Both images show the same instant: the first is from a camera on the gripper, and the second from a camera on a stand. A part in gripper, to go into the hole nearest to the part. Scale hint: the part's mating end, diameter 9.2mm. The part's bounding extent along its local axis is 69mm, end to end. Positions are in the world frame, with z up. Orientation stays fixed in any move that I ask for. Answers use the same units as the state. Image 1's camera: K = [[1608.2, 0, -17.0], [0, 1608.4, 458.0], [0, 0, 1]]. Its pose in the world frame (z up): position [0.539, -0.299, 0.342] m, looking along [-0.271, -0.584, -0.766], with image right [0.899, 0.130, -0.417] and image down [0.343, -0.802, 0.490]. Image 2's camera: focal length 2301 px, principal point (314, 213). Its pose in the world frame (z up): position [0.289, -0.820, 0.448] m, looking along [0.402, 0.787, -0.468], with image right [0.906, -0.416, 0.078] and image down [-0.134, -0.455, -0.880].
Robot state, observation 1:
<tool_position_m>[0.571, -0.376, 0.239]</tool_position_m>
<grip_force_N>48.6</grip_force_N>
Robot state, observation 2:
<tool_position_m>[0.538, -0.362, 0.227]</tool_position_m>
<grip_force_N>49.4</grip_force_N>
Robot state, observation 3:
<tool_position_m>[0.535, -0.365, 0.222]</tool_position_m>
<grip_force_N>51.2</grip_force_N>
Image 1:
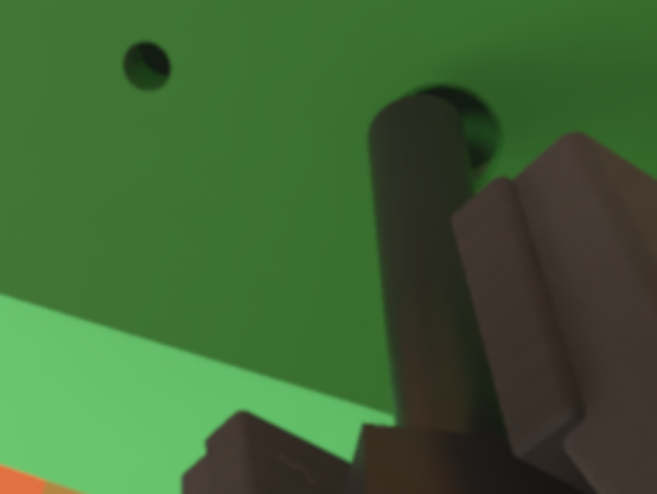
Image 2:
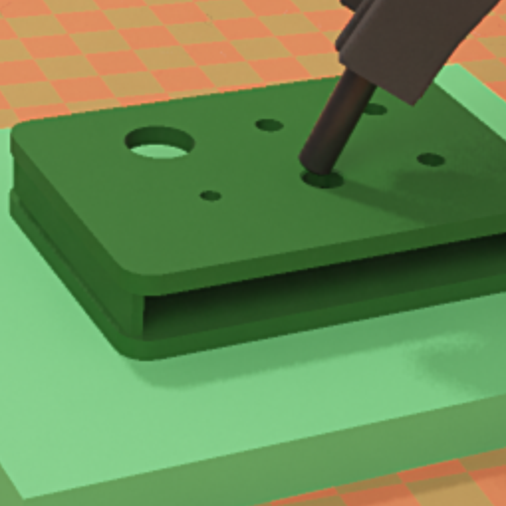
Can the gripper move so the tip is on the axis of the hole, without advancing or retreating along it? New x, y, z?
[0.538, -0.366, 0.222]
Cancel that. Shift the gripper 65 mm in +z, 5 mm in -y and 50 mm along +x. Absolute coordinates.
[0.585, -0.370, 0.287]
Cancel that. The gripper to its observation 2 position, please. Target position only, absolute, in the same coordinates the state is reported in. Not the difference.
[0.538, -0.362, 0.227]
